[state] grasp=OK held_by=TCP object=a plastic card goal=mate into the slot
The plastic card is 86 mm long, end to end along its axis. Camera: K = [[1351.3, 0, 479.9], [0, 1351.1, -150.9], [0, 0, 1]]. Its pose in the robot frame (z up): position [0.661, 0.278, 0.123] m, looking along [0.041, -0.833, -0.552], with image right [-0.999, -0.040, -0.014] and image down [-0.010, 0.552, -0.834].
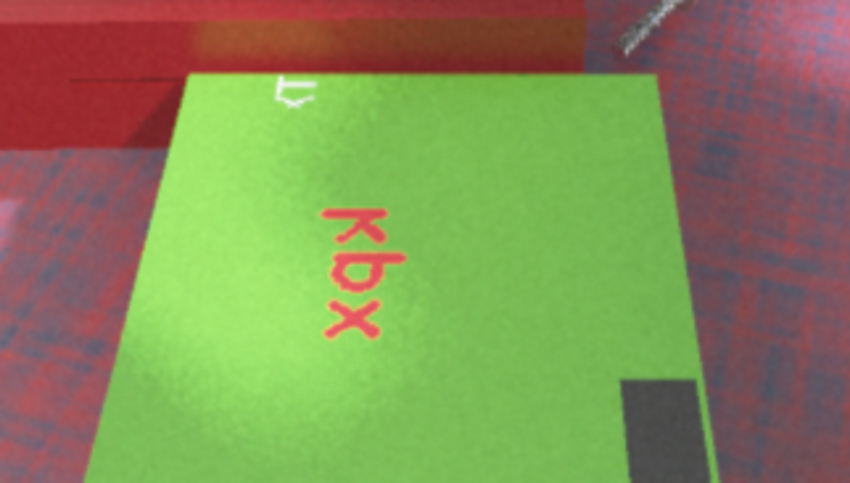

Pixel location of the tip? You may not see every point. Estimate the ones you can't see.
(422, 77)

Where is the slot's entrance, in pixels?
(299, 80)

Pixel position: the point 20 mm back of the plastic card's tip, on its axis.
(415, 210)

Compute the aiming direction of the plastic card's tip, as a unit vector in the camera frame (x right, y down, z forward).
[0.00, -0.55, 0.83]

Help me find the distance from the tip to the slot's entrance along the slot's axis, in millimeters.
1.8

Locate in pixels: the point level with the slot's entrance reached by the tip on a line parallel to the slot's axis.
(423, 66)

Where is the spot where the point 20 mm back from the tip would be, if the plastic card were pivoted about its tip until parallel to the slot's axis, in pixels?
(415, 210)

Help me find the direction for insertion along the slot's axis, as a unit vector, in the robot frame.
[0.04, -1.00, 0.00]

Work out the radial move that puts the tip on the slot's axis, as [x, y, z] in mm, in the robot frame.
[14.7, 0.6, -2.0]

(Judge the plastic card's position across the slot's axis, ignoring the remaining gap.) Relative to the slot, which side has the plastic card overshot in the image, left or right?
Right

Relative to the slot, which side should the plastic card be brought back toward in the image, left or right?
Left

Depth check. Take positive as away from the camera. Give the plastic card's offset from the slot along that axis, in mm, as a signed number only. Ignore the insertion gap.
-4.1

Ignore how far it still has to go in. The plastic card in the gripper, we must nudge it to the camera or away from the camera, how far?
Away from the camera, 4.1 mm.

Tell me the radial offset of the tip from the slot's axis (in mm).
14.8
